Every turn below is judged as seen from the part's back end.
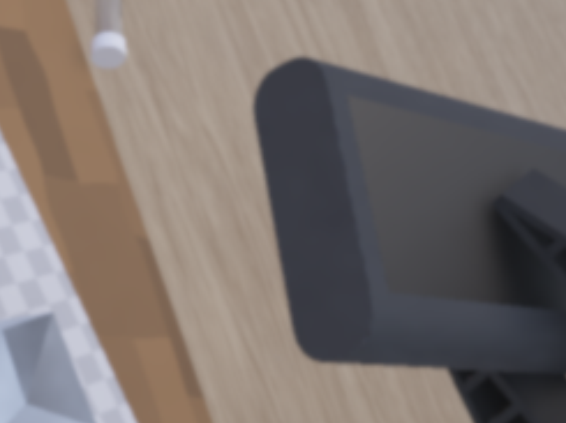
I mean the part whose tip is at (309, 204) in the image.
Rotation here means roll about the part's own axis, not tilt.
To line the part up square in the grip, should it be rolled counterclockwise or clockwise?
clockwise
